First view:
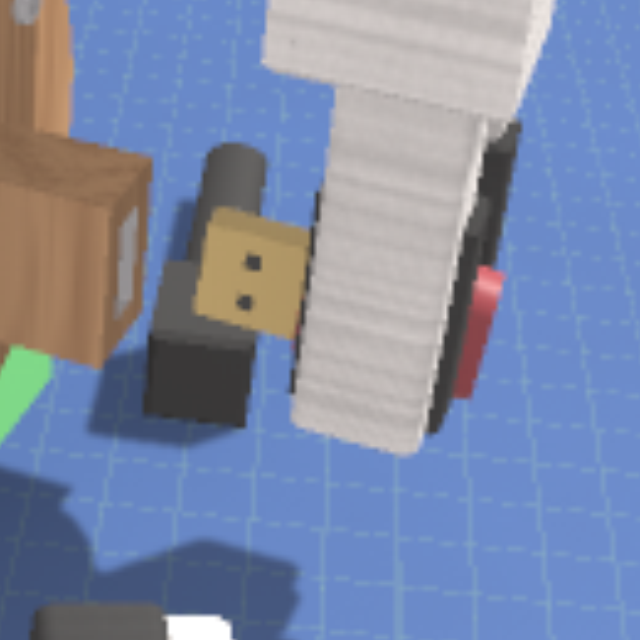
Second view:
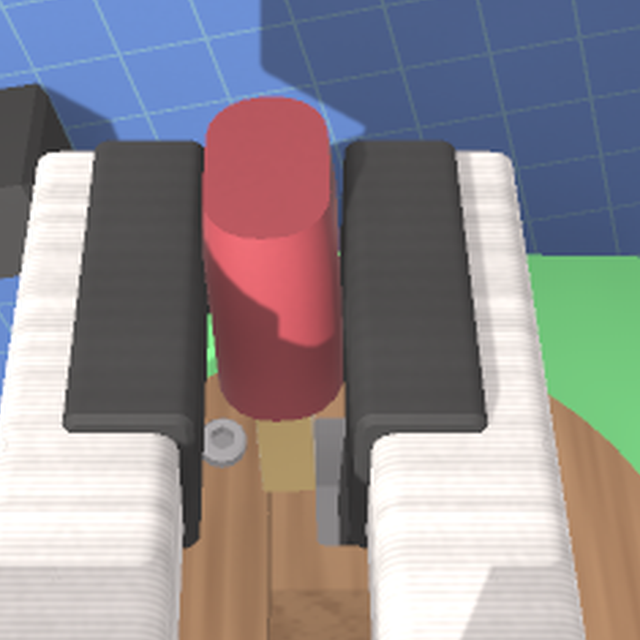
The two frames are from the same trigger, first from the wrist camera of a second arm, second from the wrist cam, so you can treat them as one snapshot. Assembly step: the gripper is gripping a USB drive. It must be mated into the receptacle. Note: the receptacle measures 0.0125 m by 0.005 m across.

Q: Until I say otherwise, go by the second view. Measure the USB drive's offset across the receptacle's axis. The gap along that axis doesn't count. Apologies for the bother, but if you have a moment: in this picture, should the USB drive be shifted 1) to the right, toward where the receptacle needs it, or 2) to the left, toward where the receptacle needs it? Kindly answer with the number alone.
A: 1
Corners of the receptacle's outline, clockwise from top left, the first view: (138, 204), (131, 300), (115, 322), (121, 224)

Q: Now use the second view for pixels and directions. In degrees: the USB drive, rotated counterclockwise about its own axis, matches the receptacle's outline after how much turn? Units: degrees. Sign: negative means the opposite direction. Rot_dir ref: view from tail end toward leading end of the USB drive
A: 0
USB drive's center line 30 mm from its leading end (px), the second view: (268, 188)
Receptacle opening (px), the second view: (343, 479)
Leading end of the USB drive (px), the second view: (289, 431)
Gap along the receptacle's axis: 7.4 mm

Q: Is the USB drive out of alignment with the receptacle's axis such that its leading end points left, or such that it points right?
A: Right

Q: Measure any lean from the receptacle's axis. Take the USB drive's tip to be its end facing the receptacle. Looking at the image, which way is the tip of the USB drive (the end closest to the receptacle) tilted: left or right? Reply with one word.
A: right
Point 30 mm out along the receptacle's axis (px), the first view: (387, 332)
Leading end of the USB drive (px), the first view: (204, 259)
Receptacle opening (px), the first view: (126, 263)
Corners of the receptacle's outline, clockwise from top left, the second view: (314, 417), (368, 418), (374, 545), (317, 545)
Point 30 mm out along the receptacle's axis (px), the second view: (363, 273)
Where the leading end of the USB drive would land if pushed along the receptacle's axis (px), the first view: (143, 243)
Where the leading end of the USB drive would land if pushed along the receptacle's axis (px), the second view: (286, 477)

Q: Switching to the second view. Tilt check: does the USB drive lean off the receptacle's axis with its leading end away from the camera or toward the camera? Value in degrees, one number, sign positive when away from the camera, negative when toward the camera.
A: -3

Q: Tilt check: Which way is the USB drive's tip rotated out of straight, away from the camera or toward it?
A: The tip is rotated 3° toward the camera.

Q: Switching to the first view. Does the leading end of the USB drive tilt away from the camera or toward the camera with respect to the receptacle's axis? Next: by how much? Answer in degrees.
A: Toward, 6°
